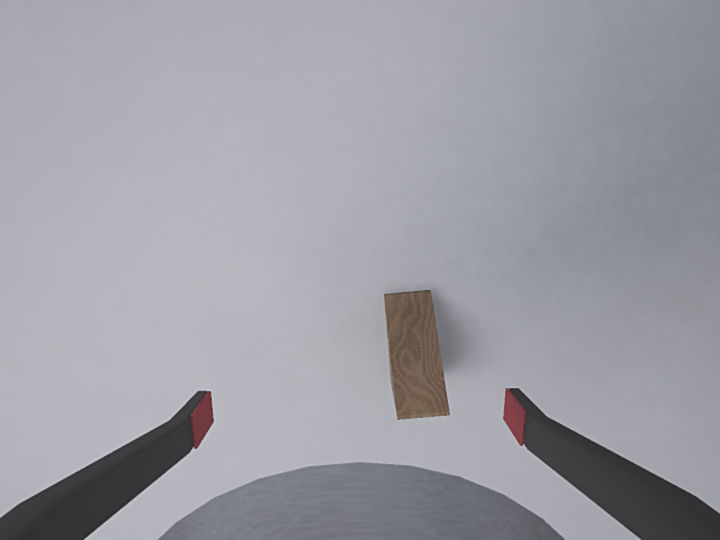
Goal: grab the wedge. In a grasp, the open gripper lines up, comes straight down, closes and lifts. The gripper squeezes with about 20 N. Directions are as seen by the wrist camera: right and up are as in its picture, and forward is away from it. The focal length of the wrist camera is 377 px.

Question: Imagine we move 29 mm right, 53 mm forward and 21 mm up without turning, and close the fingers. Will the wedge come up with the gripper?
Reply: Yes.
